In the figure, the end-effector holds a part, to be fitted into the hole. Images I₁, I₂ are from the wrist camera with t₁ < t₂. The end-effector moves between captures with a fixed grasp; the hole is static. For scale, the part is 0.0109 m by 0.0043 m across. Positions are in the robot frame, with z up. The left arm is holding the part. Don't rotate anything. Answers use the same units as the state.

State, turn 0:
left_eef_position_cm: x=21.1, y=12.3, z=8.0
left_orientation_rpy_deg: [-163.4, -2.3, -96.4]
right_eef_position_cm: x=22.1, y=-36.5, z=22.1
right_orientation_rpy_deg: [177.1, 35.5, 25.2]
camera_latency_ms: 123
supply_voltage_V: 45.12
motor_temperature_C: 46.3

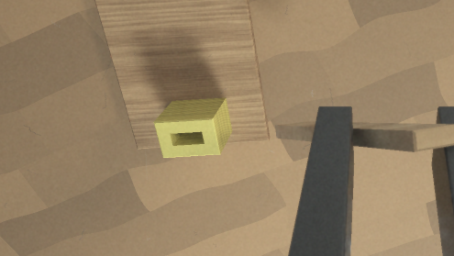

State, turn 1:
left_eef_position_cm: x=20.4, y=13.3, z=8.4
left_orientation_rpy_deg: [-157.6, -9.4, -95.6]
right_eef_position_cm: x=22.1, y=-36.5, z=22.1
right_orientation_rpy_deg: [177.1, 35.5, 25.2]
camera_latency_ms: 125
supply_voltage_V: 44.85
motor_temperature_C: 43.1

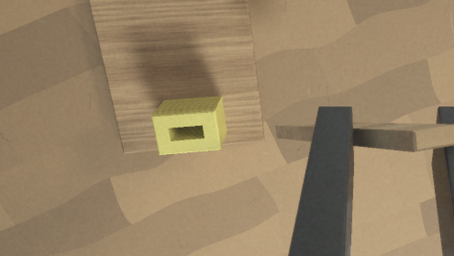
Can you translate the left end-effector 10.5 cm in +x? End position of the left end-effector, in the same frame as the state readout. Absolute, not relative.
x=30.9, y=13.3, z=8.4
